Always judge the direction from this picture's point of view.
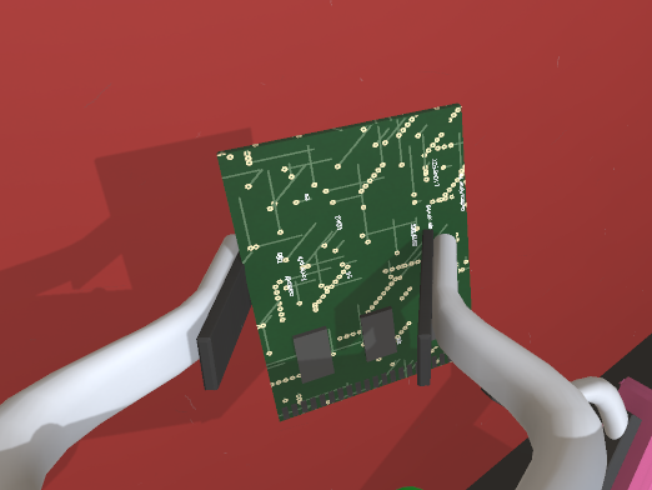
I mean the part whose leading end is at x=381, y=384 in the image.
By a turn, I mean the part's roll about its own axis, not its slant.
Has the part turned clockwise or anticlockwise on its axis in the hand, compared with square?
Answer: anticlockwise
